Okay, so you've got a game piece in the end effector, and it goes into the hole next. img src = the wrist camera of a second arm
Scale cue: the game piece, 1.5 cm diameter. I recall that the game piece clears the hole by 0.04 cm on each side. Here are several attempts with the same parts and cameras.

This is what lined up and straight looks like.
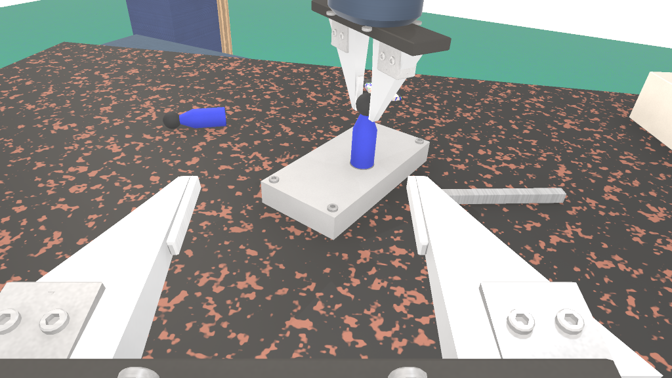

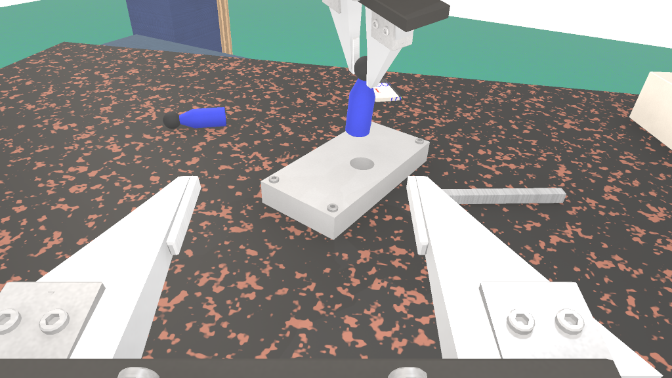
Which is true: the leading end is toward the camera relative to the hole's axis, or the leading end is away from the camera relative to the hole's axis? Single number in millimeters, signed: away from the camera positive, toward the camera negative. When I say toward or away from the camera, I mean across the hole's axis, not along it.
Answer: -0.9
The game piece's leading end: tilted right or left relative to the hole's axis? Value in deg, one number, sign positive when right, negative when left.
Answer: -3.1
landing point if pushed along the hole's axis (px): [354, 163]
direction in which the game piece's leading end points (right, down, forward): [-0.09, 0.77, 0.63]
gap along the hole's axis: 23.4 mm

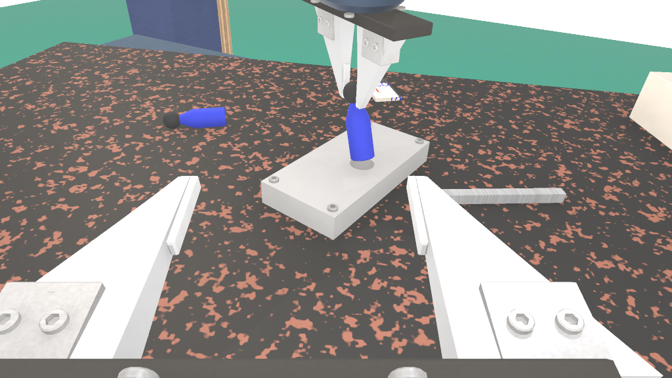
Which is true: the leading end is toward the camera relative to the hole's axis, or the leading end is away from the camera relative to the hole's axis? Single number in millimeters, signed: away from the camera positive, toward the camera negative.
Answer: -5.4
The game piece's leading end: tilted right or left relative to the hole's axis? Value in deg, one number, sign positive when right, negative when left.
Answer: +11.9
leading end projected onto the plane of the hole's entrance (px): [361, 167]
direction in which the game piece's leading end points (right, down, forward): [0.14, 0.93, 0.33]
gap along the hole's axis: 7.4 mm

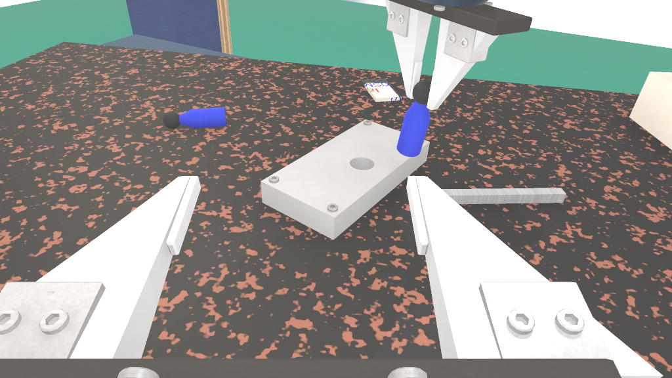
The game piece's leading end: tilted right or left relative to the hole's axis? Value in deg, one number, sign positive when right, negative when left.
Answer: -5.3
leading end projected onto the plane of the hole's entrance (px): [405, 167]
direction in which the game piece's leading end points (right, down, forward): [-0.11, 0.74, 0.67]
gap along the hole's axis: 12.8 mm

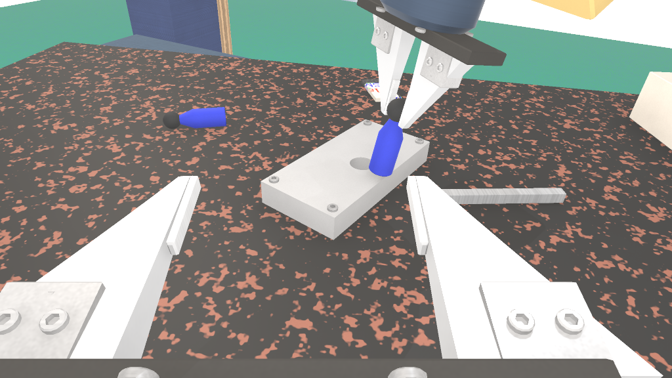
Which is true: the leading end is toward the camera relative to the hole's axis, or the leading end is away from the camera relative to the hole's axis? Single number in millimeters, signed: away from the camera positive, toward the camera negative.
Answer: -10.3
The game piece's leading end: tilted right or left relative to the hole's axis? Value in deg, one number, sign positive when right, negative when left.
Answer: -9.1
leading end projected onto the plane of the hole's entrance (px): [379, 173]
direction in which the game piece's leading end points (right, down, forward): [-0.20, 0.82, 0.53]
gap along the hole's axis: 2.5 mm

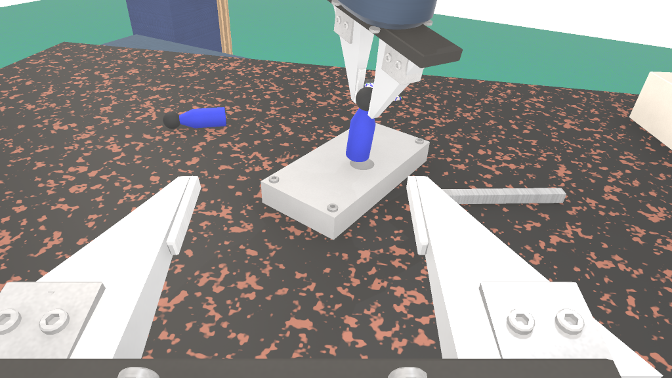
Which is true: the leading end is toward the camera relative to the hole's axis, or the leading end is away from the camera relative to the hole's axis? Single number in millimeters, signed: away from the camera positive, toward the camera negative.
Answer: -2.2
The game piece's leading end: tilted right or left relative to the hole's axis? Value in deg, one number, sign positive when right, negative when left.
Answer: -4.5
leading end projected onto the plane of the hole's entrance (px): [356, 164]
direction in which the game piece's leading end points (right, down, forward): [-0.11, 0.74, 0.67]
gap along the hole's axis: 7.1 mm

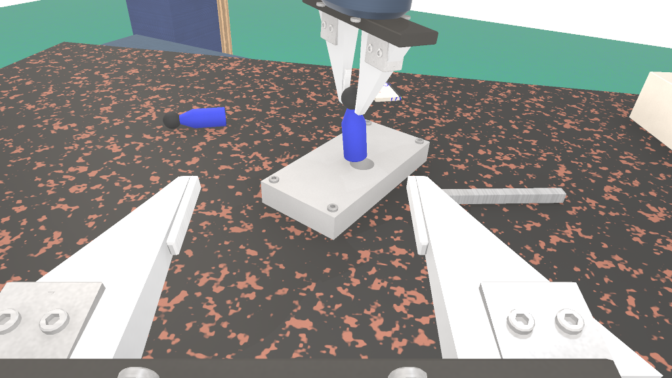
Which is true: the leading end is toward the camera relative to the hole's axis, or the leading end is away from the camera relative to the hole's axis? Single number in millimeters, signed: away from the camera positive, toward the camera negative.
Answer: +3.3
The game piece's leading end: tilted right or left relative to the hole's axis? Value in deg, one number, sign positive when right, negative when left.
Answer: +6.2
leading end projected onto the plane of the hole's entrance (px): [355, 160]
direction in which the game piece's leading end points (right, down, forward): [0.07, 0.80, 0.59]
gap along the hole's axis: 3.2 mm
